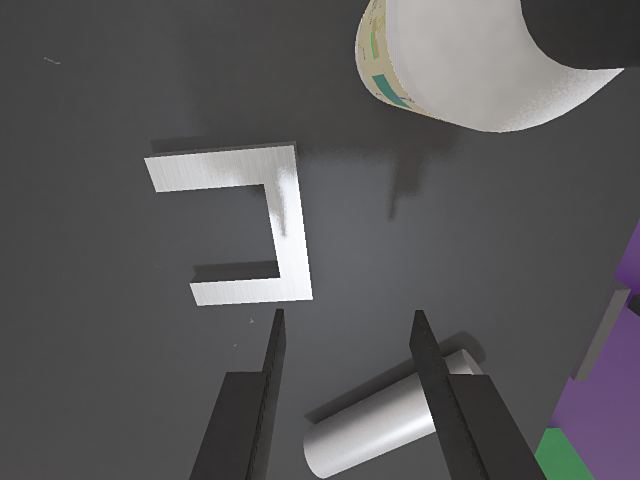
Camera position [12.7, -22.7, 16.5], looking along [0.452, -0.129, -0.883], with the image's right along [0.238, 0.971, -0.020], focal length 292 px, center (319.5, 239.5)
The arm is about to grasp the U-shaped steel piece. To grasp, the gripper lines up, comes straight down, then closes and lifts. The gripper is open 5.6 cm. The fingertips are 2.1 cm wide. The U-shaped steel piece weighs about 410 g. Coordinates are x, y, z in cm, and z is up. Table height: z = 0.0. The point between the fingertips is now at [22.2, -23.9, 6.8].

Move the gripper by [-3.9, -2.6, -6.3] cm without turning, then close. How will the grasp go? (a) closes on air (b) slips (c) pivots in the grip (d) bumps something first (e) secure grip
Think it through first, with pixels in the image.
Open fingertips: [237, 207] and [332, 207]
Their height above the table: 0.5 cm
Way in: clear.
The fingers overlap it by 0.8 cm from their tips.
Width at the pads: 1.9 cm
Once gripped, the pads press on it head-on.
Weight: about 410 g
Center of mass: [254, 231], 2.5 cm horizontally from the middle of where it's gripped
The pads can hold that.
Answer: e
